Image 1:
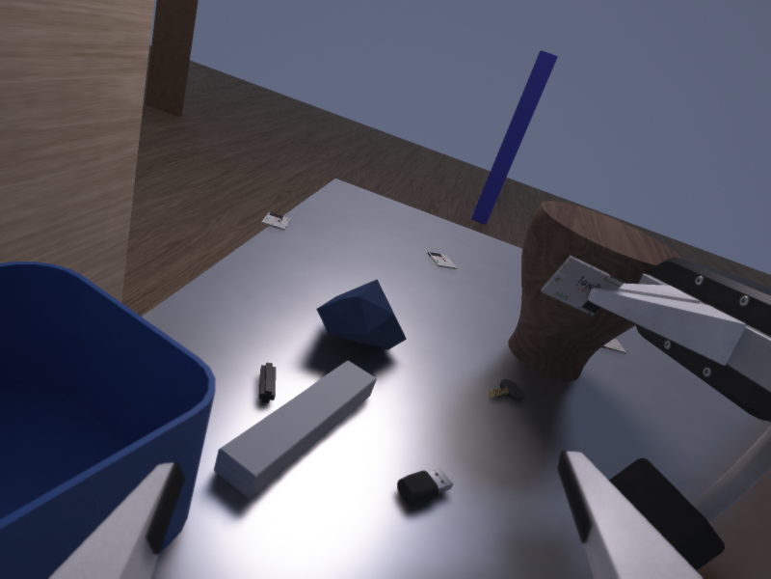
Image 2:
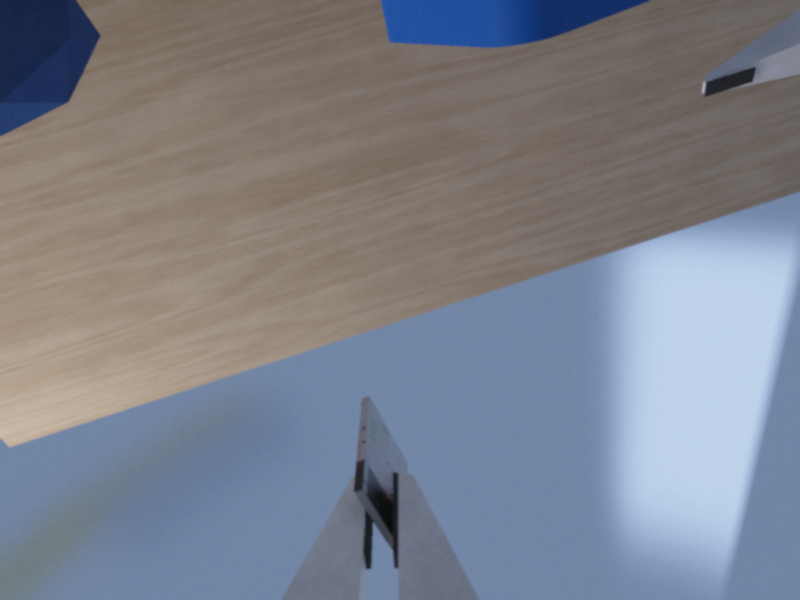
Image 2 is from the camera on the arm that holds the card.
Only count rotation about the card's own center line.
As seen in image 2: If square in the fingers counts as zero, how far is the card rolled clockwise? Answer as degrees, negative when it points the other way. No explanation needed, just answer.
-22
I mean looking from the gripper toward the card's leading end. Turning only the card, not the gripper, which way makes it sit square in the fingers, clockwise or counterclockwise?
clockwise
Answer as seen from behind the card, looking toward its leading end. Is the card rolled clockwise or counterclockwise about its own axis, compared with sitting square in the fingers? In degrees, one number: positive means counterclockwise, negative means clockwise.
22
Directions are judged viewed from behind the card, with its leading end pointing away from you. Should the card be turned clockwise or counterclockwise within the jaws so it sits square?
clockwise
